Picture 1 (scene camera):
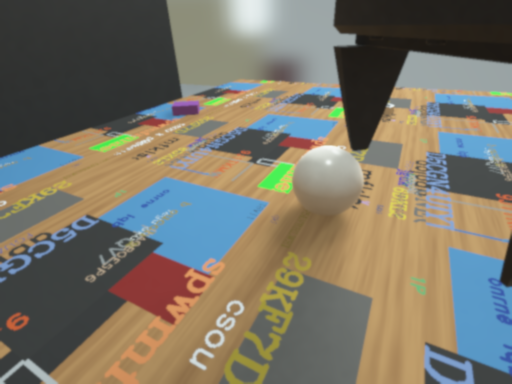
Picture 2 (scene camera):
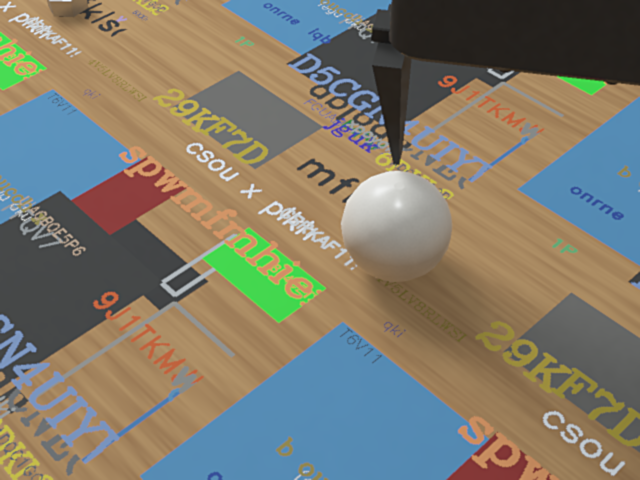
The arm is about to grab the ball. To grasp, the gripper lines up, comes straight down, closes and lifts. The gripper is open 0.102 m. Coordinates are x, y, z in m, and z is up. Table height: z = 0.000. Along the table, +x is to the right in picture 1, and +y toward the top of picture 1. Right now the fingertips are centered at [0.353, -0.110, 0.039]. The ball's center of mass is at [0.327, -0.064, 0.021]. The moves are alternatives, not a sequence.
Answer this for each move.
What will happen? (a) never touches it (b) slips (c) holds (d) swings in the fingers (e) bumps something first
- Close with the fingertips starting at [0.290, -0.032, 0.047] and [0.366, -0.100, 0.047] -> a
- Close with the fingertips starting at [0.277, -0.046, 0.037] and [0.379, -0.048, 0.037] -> b
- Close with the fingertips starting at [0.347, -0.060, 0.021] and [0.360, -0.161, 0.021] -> e
